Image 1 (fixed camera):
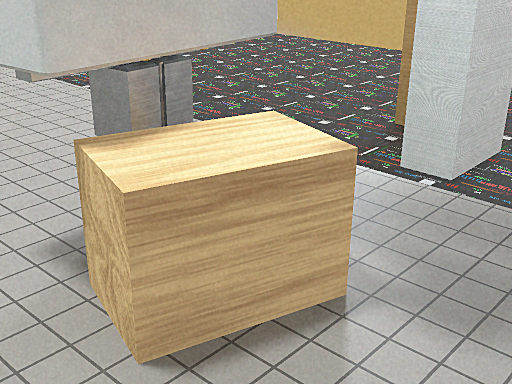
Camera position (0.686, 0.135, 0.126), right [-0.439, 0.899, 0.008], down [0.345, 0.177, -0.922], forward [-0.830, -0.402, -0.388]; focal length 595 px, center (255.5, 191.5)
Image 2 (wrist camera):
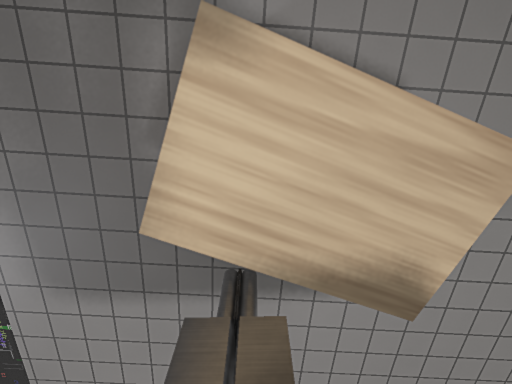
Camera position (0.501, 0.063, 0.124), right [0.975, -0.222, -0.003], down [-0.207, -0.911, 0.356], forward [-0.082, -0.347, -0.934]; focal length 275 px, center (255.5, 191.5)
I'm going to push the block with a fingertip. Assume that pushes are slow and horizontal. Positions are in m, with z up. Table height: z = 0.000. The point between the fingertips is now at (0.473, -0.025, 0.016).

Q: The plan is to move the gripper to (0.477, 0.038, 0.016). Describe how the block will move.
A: It slides, and turns clockwise by about 30° (seen from above).

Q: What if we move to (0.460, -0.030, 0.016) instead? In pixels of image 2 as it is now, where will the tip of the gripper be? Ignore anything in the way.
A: (219, 301)
